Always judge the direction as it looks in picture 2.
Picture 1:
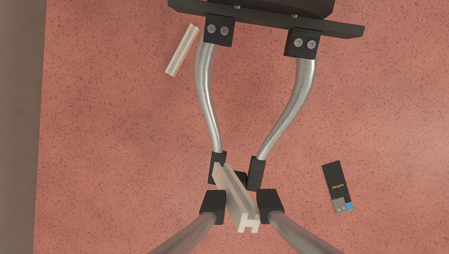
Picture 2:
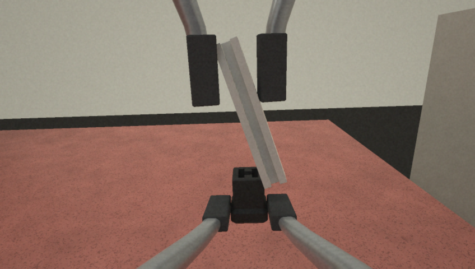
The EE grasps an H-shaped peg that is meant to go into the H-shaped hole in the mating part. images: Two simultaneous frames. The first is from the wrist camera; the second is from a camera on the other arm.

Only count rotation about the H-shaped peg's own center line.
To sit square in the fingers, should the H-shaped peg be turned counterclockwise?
yes
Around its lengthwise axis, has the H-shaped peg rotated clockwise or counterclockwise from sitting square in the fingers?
clockwise
